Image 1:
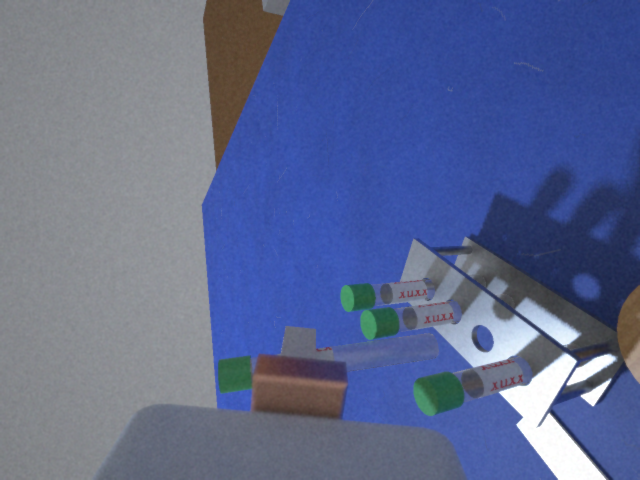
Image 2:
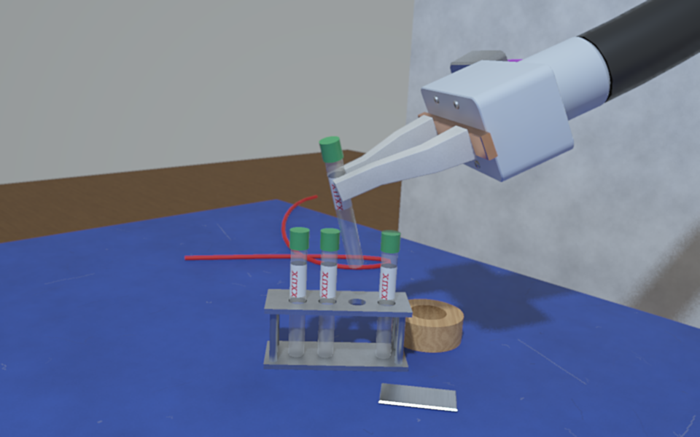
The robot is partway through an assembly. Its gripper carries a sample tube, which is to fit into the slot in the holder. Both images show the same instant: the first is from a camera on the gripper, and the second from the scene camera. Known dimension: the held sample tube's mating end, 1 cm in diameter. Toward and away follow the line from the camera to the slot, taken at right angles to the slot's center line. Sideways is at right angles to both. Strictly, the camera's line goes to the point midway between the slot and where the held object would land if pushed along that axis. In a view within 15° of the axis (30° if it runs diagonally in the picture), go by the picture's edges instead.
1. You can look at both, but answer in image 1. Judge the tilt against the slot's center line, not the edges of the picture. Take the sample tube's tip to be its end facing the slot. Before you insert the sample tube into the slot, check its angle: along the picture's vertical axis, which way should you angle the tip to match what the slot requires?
Up
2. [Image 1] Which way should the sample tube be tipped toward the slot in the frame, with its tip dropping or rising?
rising
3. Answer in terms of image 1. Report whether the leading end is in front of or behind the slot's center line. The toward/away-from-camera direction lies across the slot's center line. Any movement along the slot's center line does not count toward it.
behind
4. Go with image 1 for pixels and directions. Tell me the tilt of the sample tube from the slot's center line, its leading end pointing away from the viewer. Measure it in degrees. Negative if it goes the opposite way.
-18
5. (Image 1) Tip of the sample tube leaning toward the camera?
Yes
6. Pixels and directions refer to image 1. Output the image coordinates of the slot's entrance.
(482, 338)
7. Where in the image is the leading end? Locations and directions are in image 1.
(433, 345)
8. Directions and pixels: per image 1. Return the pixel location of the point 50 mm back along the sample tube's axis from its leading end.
(309, 363)
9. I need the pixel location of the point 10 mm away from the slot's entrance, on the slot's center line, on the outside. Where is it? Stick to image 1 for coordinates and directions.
(464, 342)
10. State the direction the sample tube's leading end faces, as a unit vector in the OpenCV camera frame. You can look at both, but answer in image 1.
[0.99, -0.10, 0.14]
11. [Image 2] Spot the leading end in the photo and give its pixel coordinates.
(356, 264)
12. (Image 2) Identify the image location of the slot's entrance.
(357, 302)
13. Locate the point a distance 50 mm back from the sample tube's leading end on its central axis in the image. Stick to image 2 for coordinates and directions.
(340, 192)
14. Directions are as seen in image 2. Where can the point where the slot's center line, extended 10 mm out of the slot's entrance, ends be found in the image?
(357, 287)
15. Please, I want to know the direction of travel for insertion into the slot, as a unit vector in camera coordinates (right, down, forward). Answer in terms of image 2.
[-0.05, 0.97, 0.25]
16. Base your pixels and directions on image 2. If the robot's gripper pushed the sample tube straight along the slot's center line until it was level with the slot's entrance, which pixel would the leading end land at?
(354, 302)
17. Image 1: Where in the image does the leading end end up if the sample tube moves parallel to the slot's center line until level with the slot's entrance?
(478, 336)
